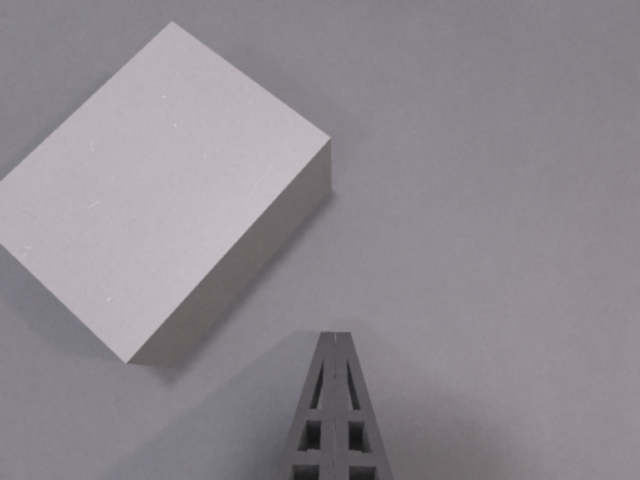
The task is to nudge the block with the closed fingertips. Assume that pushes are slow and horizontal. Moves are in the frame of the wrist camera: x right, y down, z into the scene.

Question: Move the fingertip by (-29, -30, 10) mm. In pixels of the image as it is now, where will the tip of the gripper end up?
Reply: (216, 206)

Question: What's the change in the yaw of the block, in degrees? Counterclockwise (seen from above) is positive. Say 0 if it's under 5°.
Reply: 13
